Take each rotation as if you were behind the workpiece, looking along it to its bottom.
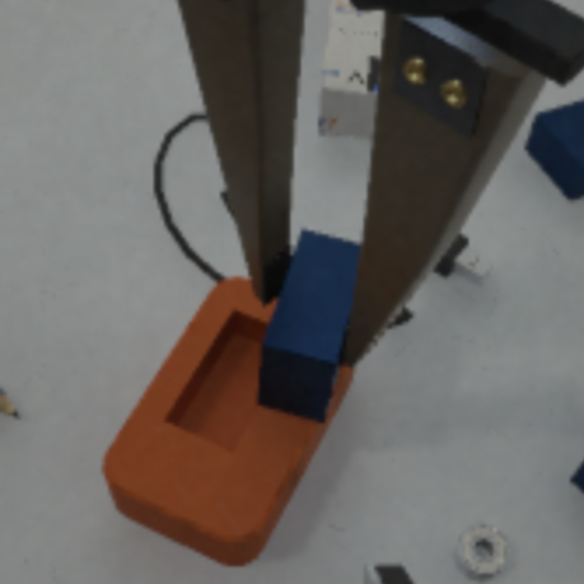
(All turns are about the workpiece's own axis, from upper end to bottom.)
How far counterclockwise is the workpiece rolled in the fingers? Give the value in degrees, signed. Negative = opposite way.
26
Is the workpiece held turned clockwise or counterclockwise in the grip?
counterclockwise
